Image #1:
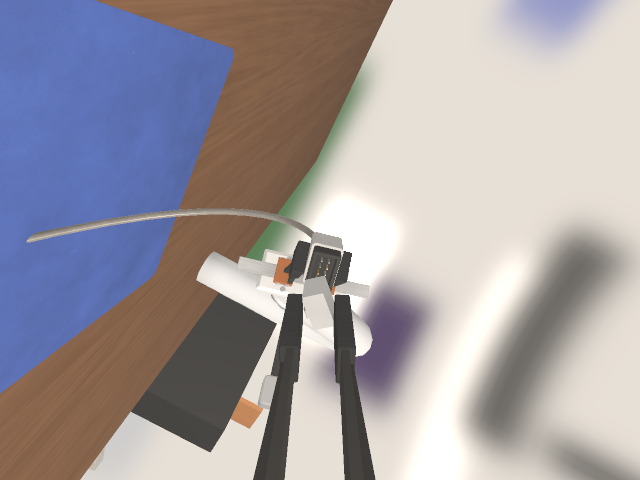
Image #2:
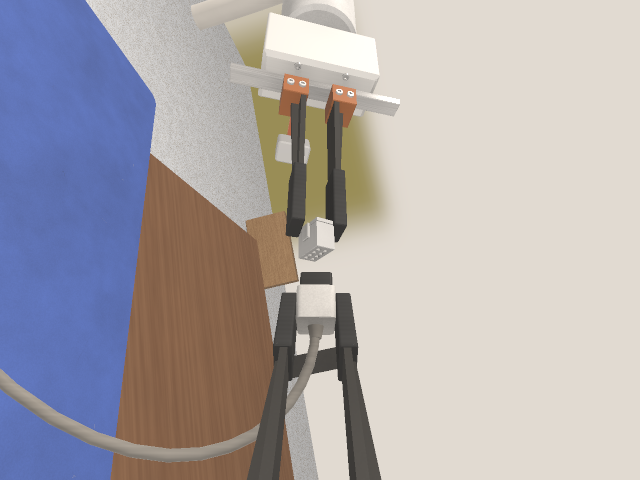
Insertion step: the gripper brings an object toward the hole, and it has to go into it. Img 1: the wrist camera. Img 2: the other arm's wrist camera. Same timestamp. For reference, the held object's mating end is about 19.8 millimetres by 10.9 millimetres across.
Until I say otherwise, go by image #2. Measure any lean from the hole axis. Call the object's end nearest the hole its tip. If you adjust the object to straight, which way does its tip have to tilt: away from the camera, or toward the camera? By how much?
Toward the camera, 6 degrees
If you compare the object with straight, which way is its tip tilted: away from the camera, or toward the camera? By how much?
Away from the camera, 6 degrees
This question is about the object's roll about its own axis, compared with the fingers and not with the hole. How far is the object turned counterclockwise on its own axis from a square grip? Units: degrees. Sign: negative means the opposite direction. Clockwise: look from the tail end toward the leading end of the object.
18
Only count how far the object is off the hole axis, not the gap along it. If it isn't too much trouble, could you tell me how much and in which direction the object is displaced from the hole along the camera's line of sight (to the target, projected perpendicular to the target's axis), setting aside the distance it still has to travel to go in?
4 mm toward the camera
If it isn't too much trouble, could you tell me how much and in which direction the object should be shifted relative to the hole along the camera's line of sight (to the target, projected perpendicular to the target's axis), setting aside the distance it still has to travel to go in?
4 mm away from the camera
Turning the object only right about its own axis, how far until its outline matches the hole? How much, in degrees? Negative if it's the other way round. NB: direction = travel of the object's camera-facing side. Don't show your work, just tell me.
-31
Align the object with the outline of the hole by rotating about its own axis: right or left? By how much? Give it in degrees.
left, 31 degrees
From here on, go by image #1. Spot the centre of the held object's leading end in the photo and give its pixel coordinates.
(320, 292)
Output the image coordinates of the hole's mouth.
(322, 272)
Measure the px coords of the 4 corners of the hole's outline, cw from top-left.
(317, 254), (337, 259), (327, 290), (308, 285)
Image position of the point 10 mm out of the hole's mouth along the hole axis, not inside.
(322, 281)
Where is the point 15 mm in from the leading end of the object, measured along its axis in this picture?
(318, 310)
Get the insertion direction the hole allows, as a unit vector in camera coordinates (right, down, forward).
[0.01, -0.40, 0.92]
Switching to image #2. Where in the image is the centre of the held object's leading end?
(316, 254)
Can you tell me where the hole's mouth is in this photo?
(316, 282)
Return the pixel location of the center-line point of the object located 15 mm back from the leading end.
(315, 229)
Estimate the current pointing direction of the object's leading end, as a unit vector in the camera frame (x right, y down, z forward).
[0.03, 0.91, -0.42]
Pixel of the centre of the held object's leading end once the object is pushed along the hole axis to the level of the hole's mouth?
(315, 278)
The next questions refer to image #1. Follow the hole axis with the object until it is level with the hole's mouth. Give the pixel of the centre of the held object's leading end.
(320, 278)
